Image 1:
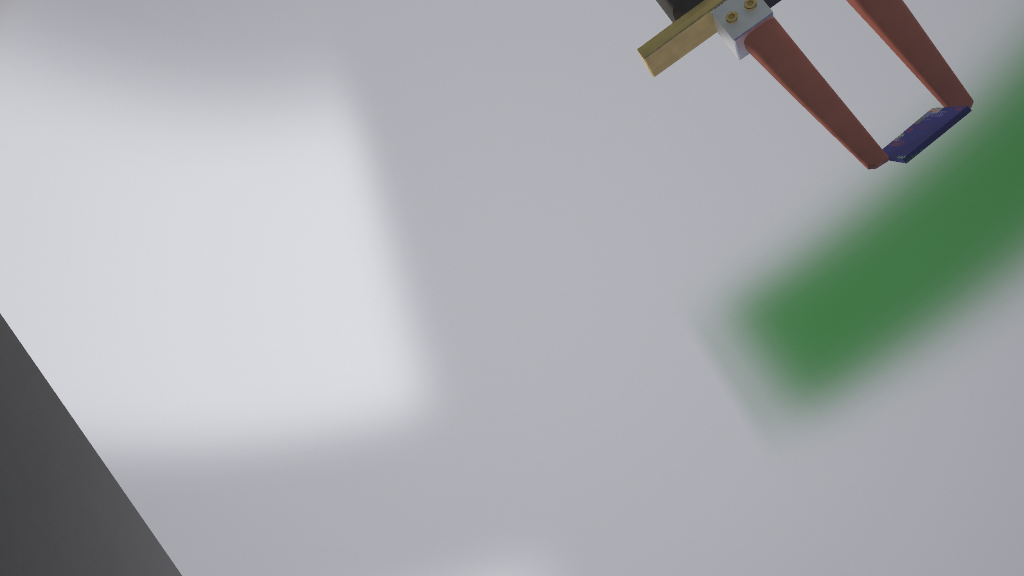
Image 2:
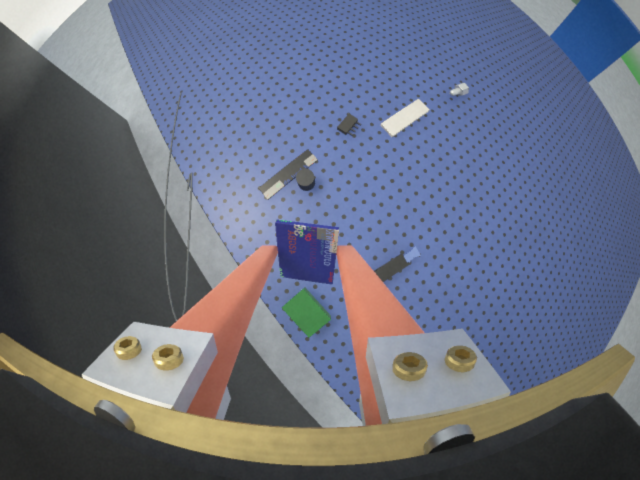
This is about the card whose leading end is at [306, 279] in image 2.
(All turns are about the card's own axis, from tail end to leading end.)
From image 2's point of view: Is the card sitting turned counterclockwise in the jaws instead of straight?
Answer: No
